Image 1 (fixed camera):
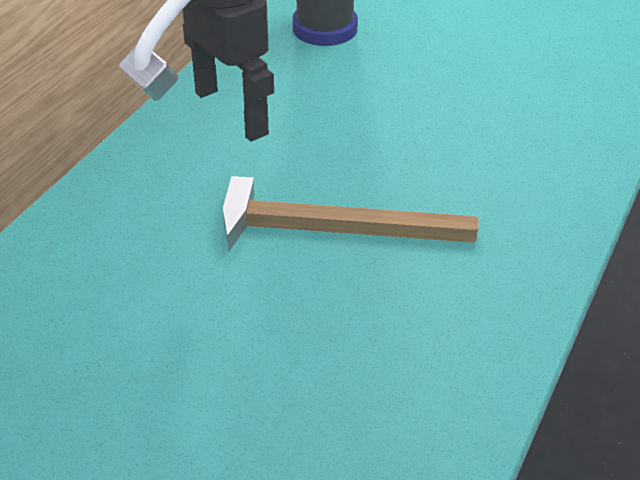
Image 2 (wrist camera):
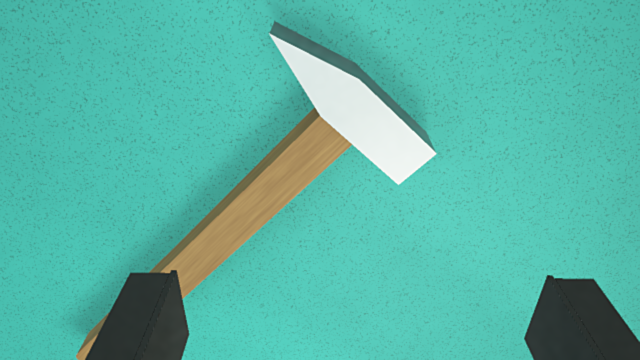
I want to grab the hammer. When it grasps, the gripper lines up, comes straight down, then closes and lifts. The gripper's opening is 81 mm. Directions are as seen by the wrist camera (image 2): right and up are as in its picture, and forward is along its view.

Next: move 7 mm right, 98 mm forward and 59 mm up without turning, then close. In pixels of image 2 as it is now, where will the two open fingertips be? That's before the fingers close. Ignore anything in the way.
(265, 110) and (446, 113)

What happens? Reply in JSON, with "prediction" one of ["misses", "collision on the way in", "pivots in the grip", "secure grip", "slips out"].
{"prediction": "misses"}
